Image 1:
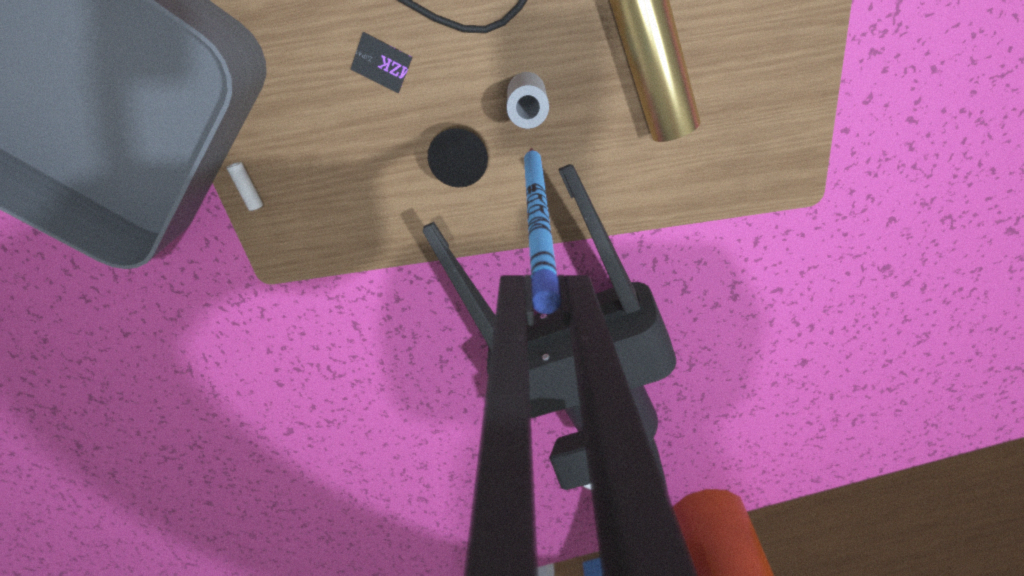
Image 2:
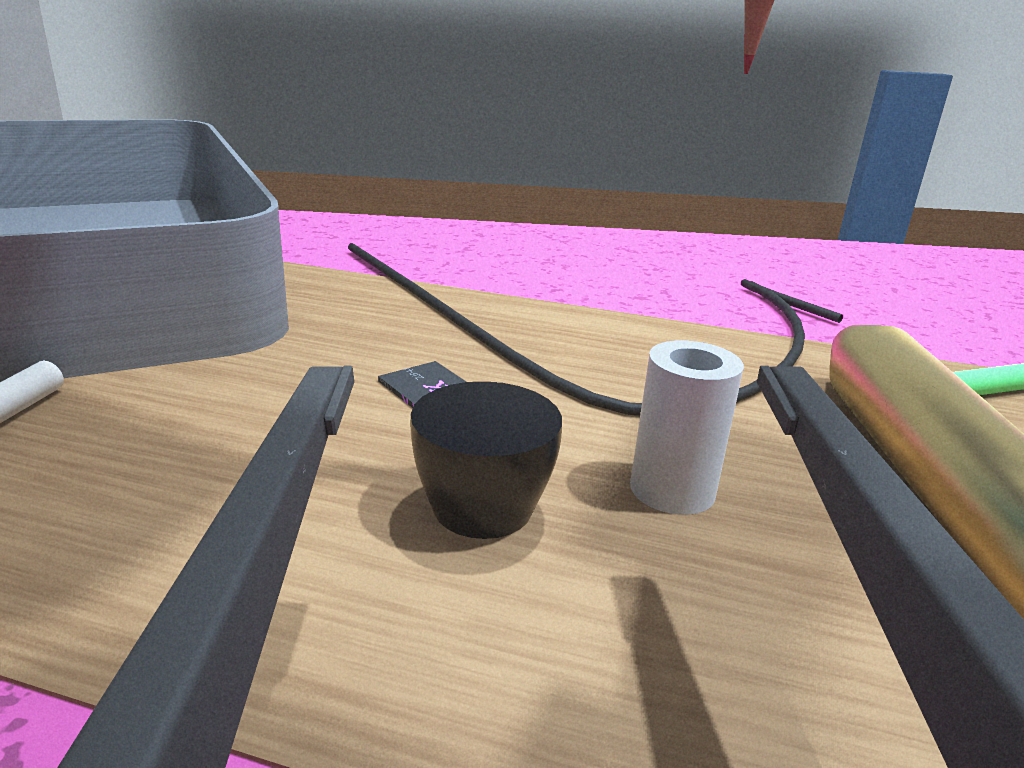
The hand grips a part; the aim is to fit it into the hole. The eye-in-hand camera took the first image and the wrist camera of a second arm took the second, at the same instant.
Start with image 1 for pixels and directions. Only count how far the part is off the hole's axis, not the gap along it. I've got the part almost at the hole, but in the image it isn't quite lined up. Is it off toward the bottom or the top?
bottom
